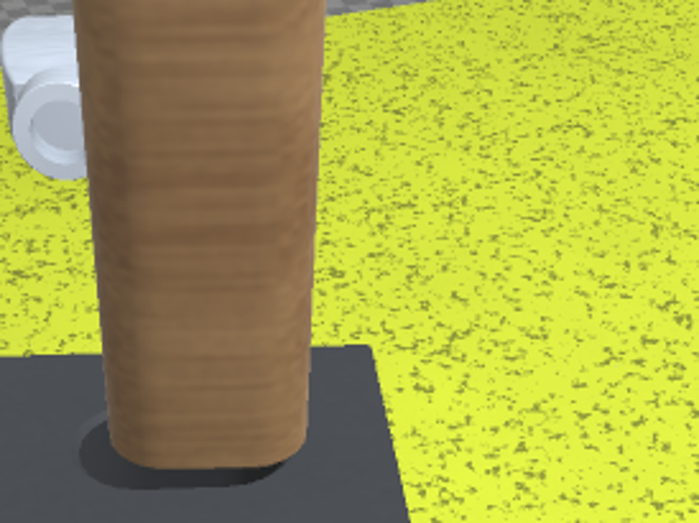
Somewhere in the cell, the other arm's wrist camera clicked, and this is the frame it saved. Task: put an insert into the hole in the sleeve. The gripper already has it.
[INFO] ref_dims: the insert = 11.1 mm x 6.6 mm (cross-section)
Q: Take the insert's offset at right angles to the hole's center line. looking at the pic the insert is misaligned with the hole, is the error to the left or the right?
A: to the right
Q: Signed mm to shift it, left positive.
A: 1.5 mm
